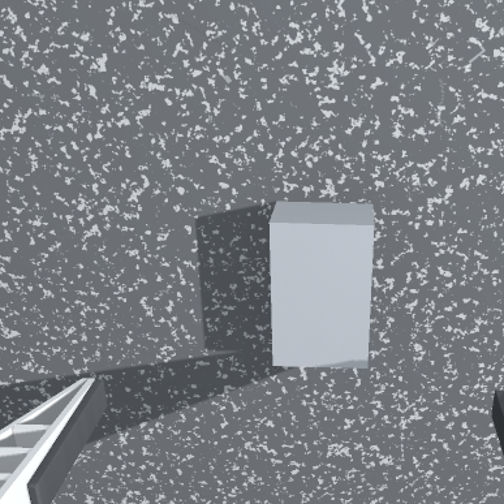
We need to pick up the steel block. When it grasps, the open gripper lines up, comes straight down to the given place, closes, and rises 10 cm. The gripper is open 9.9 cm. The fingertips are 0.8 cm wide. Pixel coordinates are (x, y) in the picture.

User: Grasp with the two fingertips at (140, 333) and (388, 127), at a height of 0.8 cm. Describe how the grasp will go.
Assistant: It slips out as the fingers close.
